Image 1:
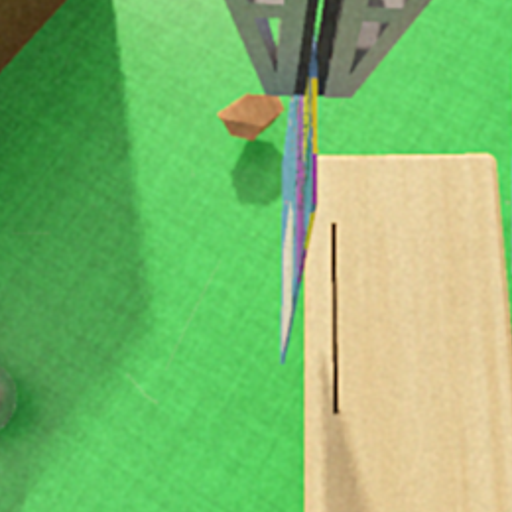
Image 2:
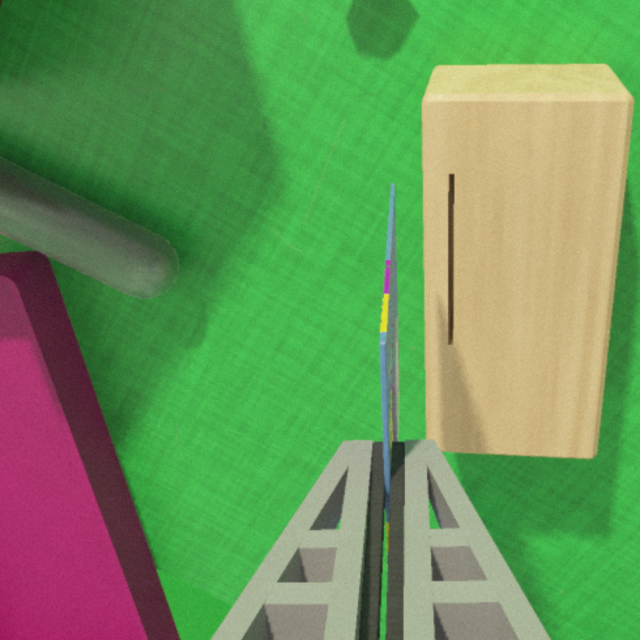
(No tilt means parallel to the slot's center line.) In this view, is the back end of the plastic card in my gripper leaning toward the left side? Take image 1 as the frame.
No
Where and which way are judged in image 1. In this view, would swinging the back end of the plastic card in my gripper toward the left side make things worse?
No
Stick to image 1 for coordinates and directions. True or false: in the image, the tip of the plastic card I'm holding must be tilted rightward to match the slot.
True
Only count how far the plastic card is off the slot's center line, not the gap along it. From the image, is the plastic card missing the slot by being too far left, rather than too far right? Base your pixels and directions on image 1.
Yes
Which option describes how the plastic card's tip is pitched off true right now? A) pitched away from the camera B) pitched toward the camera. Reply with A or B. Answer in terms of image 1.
B
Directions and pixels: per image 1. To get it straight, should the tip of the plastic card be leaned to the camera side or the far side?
Lean it 3° to the far side.
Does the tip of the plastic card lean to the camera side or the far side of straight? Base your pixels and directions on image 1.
It leans to the camera side, by 3°.
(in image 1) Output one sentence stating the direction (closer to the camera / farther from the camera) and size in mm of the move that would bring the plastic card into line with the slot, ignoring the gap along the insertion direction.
Move it 6.6 mm closer to the camera.
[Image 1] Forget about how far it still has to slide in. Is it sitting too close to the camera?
No
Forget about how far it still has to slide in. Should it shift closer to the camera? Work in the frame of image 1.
Yes
